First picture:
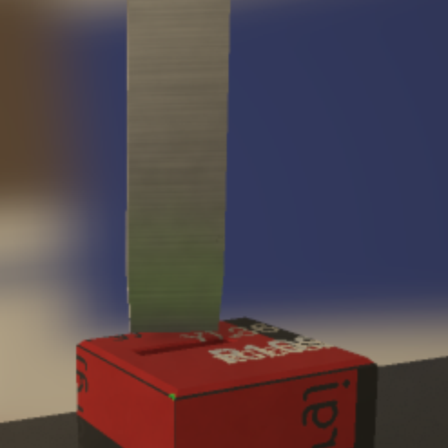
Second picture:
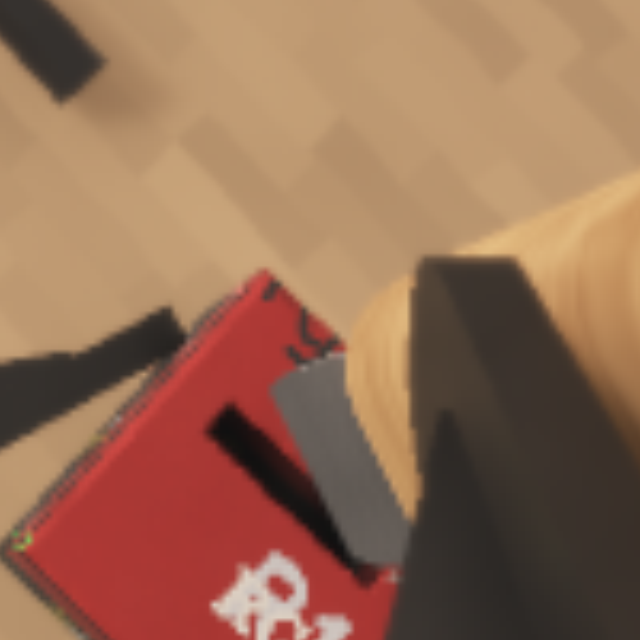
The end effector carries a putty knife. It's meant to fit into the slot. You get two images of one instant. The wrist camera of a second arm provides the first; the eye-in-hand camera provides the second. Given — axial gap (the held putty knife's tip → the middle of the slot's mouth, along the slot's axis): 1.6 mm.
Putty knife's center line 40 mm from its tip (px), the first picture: [178, 22]
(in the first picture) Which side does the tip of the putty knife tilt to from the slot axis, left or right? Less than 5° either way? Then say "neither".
neither
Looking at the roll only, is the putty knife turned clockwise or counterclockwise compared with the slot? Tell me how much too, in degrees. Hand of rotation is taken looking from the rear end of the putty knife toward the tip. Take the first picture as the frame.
Clockwise, 21°
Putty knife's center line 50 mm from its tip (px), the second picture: [510, 436]
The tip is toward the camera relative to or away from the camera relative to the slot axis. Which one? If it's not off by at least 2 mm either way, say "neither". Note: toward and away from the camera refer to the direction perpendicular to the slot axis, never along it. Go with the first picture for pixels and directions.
neither
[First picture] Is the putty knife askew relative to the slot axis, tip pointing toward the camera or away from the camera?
Toward
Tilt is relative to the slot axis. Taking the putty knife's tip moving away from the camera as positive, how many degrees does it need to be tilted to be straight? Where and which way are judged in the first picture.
2°
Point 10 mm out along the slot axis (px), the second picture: [324, 490]
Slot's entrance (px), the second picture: [300, 494]
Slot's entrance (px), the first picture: [184, 345]
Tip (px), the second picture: [313, 469]
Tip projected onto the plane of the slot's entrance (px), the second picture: [309, 470]
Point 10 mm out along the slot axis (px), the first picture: [184, 271]
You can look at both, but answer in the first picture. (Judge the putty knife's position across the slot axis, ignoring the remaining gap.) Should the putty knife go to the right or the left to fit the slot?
It should go to the right.
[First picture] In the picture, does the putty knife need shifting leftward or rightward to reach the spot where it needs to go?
It needs shifting rightward.
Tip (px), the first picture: [173, 331]
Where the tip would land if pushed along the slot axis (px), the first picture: [173, 343]
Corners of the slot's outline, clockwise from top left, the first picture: [132, 349], [222, 336], [234, 340], [142, 355]
